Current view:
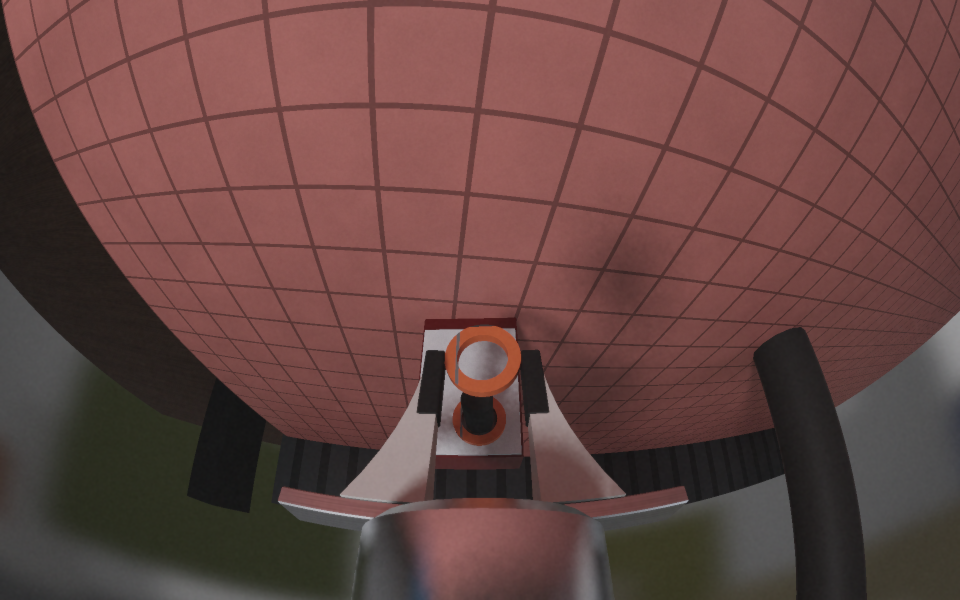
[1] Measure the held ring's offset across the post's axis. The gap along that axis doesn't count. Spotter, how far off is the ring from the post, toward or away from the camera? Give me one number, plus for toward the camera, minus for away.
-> -2.6 mm

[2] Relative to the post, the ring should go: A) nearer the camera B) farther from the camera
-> A

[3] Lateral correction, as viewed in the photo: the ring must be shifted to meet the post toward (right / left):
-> Left

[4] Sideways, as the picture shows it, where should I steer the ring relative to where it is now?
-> Further left

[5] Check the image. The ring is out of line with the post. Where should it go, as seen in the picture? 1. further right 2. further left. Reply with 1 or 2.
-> 2
